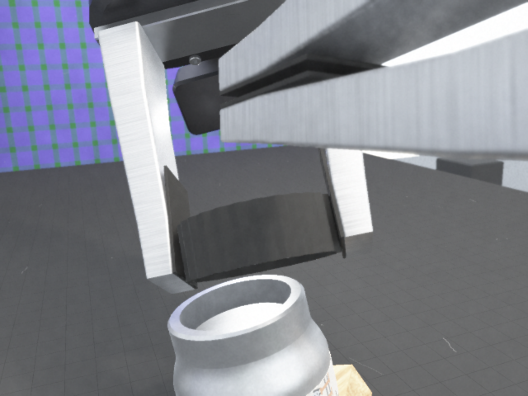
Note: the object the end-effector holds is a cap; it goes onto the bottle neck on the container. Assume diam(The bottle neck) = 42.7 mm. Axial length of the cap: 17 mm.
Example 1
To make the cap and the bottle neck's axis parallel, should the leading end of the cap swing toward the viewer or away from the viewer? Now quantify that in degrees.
21° away

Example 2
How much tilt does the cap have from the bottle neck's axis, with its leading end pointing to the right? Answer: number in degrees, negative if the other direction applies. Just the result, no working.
-3

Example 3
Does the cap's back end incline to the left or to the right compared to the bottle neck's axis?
right

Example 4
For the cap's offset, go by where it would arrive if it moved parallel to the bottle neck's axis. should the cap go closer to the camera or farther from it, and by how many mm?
farther from the camera, 2 mm

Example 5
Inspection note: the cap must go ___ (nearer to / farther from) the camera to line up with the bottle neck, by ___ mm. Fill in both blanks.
Farther from, 2 mm

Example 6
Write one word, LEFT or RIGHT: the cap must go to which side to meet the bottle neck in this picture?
LEFT

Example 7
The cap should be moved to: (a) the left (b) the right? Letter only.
a
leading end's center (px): (265, 267)
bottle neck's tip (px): (235, 302)
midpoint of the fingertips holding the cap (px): (263, 265)
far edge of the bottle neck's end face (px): (232, 280)
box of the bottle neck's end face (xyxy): [169, 275, 300, 336]
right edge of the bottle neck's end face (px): (299, 284)
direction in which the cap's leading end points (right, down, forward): [0.20, 0.96, -0.19]
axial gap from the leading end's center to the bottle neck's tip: 0.009 m
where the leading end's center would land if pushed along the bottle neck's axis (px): (271, 294)
